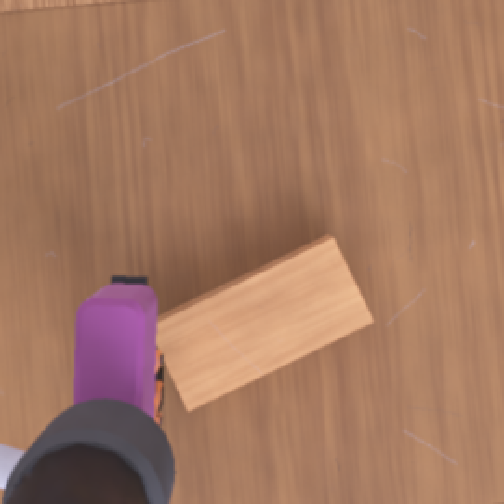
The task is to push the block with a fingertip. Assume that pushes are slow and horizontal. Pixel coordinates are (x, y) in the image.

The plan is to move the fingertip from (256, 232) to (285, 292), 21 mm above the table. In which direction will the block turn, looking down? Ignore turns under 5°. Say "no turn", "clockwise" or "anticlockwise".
clockwise
